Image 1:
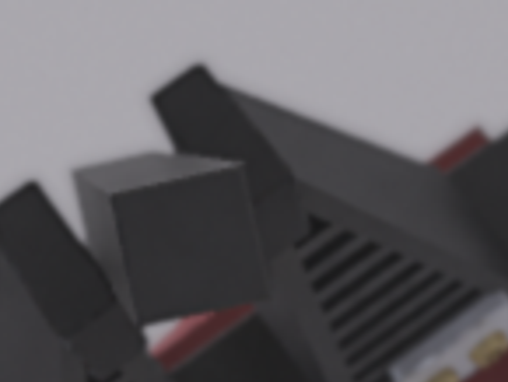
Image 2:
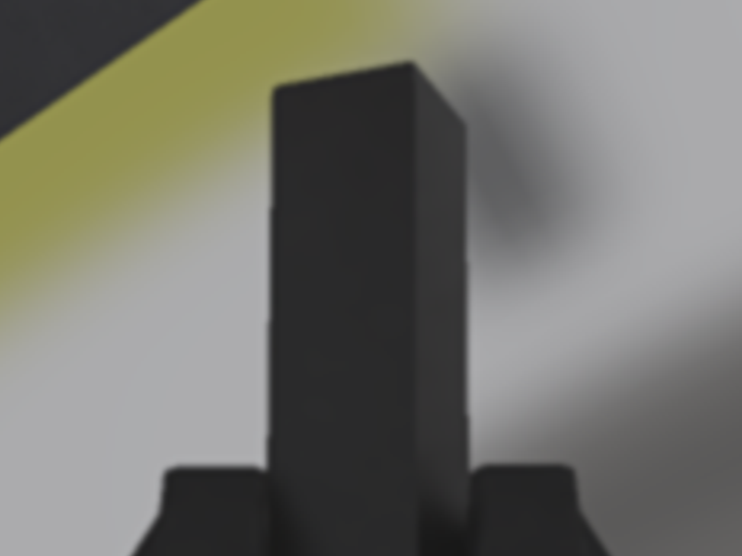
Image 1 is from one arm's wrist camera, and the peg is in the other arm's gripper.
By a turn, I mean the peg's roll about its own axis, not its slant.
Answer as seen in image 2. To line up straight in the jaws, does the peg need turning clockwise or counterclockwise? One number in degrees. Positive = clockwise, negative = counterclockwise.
23
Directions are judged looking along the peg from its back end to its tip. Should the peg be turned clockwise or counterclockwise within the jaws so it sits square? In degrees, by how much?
Clockwise, 23 degrees
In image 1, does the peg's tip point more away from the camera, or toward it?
Toward
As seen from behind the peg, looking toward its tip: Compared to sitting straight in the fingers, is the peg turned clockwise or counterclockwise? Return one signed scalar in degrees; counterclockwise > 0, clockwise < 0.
23
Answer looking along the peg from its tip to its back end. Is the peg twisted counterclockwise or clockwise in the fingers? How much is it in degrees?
Clockwise, 23 degrees
